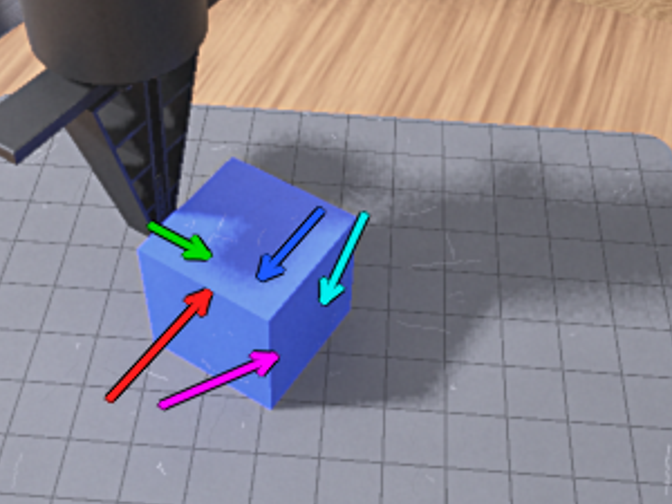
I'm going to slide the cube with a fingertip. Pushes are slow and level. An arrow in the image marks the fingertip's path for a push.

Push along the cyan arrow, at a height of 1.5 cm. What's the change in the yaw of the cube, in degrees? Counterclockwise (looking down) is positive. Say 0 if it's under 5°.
-25
